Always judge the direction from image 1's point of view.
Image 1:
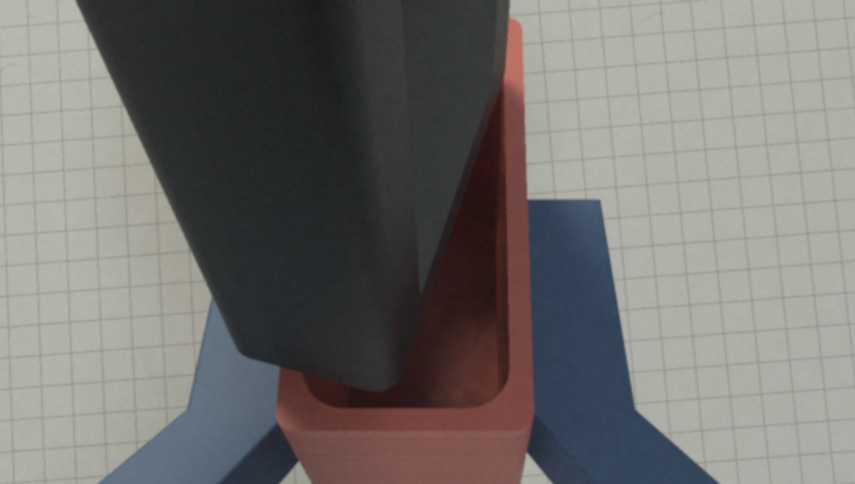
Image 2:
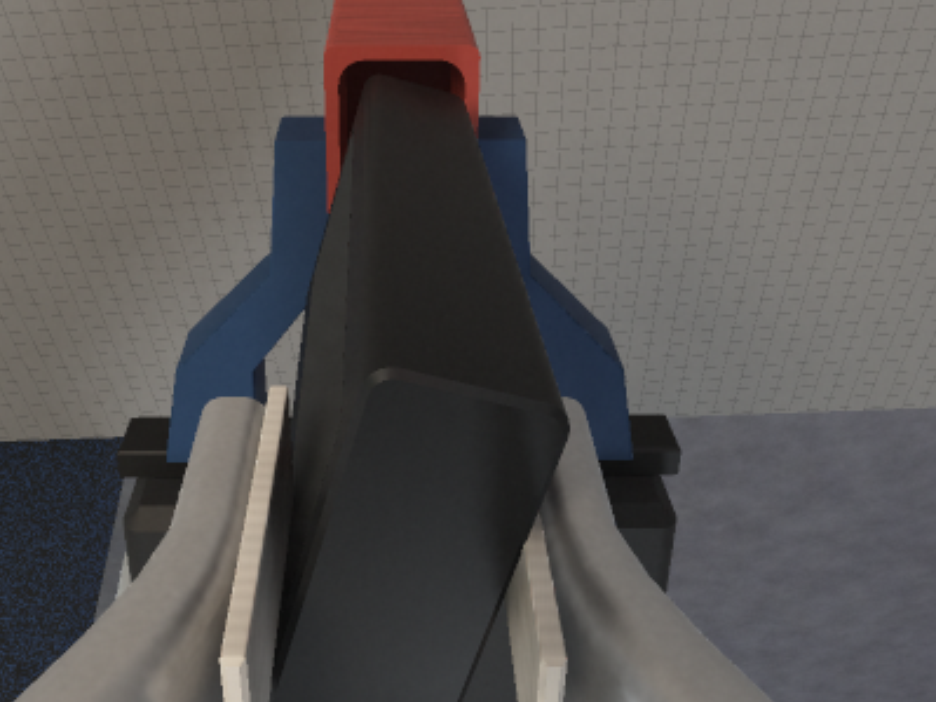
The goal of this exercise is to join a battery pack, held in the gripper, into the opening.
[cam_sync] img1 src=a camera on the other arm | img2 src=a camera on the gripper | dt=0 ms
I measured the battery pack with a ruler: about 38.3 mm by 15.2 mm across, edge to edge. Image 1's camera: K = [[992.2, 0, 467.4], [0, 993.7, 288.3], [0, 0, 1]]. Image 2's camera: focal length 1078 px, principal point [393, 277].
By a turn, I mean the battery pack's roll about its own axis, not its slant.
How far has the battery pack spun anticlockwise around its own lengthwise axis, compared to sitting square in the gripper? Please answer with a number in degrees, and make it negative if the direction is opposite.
-16
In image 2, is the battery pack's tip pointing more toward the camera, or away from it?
Away
